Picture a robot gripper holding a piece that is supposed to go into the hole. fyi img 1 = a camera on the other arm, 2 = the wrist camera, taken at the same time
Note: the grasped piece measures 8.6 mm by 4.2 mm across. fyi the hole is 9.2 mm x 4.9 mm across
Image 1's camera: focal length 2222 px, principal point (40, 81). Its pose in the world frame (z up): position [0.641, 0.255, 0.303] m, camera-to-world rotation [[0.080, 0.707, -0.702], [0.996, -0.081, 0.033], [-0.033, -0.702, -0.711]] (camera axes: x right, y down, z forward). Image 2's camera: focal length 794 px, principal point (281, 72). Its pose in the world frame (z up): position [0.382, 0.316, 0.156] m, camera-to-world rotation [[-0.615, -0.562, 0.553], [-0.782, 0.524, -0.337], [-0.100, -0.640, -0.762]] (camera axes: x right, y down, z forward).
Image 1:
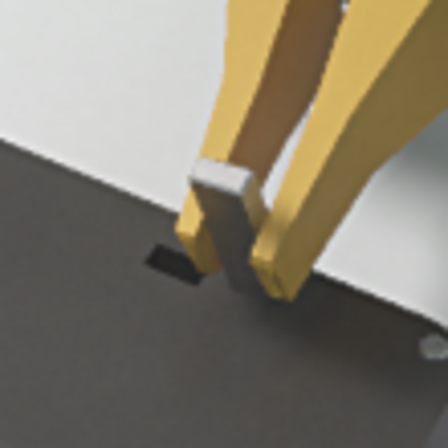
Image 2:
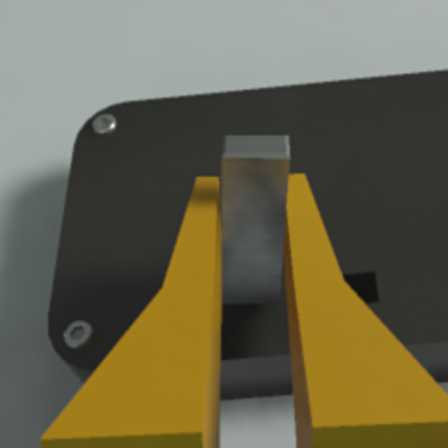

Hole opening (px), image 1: (177, 264)
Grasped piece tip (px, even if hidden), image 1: (263, 289)
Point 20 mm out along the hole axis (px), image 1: (179, 176)
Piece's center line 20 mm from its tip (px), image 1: (235, 215)
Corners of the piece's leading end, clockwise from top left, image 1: (246, 272), (291, 287), (281, 305), (236, 290)
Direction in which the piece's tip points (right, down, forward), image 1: [0.28, 0.60, 0.75]
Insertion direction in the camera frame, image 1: [0.03, 0.70, 0.71]
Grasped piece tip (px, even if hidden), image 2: (250, 293)
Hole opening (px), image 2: (345, 289)
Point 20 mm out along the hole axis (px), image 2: (339, 224)
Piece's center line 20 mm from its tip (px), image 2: (253, 201)
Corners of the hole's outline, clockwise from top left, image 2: (314, 276), (374, 271), (378, 301), (316, 306)
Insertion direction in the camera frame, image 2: [0.10, 0.64, 0.76]
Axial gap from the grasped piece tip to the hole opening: 2 mm
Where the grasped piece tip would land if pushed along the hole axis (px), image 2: (252, 299)
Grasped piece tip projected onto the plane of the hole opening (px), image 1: (263, 298)
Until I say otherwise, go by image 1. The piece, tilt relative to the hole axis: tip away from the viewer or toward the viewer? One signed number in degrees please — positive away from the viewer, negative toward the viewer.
7
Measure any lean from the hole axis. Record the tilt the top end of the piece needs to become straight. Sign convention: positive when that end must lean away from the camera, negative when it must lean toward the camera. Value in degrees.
7°
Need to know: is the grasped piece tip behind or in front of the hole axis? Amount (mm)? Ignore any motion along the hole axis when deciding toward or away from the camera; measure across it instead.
6 mm in front
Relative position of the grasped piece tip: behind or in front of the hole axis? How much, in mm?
6 mm in front
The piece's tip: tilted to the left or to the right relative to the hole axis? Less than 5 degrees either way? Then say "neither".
Right
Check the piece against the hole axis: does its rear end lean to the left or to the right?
Left
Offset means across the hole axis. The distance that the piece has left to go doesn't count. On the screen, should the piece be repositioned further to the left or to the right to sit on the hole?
It should be repositioned further to the left.
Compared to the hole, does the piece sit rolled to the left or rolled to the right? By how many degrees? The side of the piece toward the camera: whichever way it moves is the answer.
0 degrees
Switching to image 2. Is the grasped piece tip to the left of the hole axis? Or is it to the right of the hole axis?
Left
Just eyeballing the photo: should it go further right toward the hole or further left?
It should go further right.
